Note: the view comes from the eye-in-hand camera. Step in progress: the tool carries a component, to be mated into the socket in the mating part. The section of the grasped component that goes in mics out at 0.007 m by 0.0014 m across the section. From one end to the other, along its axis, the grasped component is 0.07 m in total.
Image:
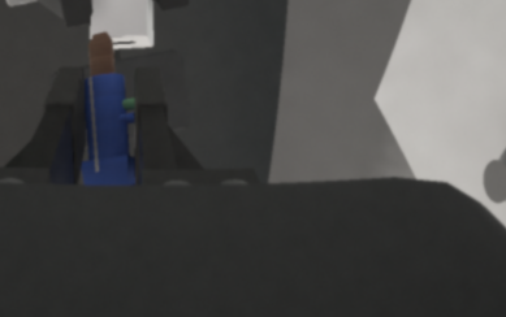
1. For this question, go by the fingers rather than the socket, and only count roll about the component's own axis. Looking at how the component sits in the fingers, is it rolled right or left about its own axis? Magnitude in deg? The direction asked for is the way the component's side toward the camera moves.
Left, 22°
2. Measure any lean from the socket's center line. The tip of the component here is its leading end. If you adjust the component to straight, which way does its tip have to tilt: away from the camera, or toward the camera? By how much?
Toward the camera, 5 degrees
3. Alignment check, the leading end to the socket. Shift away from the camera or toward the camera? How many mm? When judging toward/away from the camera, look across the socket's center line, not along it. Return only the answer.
Away, 9.4 mm
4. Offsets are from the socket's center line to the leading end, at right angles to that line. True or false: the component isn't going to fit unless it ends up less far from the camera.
False
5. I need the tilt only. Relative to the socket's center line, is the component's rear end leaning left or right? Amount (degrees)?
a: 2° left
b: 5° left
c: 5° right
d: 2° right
c
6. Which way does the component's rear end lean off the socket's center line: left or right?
Right
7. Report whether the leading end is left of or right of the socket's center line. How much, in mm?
Left, 6.4 mm
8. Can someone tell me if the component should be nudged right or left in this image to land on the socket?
It should be nudged right.
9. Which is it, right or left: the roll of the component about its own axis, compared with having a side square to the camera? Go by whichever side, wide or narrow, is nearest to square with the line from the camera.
Left
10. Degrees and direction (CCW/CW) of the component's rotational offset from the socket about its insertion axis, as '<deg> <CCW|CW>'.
11 CCW
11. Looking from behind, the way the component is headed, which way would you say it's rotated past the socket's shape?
Counterclockwise.
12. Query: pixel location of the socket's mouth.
(122, 42)
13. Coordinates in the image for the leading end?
(99, 33)
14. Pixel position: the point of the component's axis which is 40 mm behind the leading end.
(111, 181)
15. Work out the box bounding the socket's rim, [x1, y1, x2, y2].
[109, 41, 135, 44]
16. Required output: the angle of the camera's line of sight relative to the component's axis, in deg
67°
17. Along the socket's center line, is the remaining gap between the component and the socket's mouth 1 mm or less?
Yes
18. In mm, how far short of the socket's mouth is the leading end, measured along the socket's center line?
0.3 mm
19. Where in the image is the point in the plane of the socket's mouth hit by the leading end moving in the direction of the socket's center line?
(99, 32)
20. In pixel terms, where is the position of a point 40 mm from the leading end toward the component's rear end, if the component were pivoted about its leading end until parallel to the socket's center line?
(97, 182)
